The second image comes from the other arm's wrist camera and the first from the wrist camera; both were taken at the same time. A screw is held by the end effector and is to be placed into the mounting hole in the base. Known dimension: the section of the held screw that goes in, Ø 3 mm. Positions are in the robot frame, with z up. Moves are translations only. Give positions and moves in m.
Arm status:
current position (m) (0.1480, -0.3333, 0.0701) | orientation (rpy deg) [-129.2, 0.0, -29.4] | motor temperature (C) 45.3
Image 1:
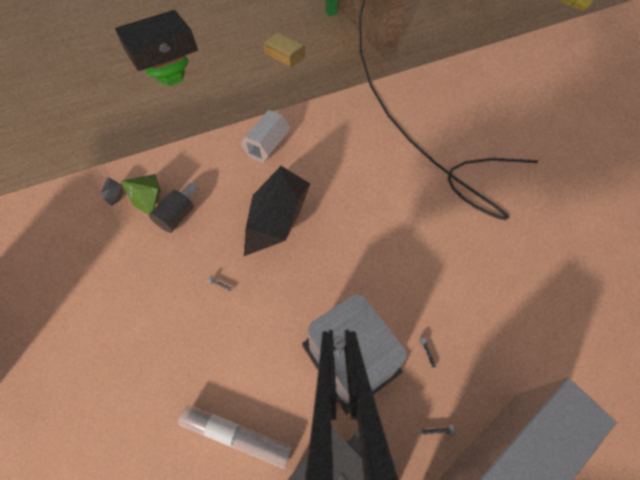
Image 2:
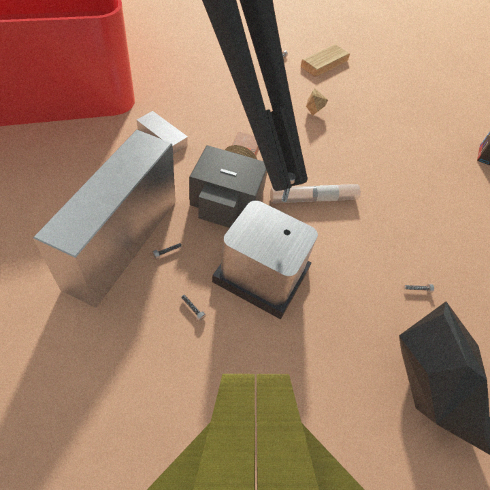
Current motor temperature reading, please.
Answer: 45.3 C
